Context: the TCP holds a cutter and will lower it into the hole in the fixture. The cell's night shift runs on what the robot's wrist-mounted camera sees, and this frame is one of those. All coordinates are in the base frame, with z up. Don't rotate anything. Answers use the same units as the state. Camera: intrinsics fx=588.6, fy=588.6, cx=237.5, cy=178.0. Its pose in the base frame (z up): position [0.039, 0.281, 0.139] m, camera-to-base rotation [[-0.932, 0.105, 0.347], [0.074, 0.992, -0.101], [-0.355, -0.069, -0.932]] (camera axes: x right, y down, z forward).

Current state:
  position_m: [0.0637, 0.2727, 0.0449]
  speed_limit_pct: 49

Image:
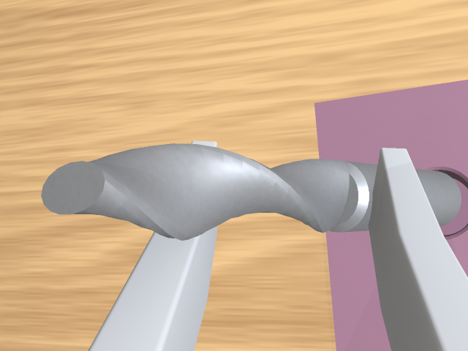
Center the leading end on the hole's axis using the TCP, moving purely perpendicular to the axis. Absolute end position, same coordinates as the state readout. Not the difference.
[0.0634, 0.2734, 0.0449]
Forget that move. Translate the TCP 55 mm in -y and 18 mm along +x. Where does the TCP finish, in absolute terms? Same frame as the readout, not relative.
[0.0817, 0.2177, 0.0449]
